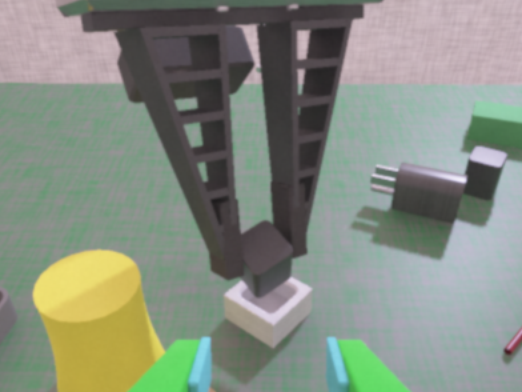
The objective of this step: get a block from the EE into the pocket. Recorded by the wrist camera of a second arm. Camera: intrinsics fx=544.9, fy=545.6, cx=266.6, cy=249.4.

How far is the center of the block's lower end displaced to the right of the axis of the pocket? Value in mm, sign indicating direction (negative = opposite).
-2.9
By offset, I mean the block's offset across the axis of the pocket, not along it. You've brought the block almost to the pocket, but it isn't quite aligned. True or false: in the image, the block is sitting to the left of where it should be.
True
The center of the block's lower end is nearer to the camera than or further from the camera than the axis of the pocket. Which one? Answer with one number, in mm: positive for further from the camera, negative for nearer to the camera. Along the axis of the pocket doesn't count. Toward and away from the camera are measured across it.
-3.0
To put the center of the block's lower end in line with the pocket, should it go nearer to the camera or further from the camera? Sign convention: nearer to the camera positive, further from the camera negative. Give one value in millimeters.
-3.0
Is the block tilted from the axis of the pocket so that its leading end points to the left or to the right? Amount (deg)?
Right, 1 degree
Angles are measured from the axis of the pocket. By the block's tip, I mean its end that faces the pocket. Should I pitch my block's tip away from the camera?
No.
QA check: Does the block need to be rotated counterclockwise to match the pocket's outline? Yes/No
Yes
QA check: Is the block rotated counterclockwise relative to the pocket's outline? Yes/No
No
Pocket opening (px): [268, 291]
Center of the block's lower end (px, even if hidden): [263, 272]
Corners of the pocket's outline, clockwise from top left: [237, 293], [265, 270], [299, 289], [271, 314]
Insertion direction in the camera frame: [0.00, 0.76, 0.64]
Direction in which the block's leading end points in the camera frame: [0.02, 0.47, 0.88]
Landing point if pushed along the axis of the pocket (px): [263, 295]
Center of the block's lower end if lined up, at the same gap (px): [268, 268]
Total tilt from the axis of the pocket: 22 degrees
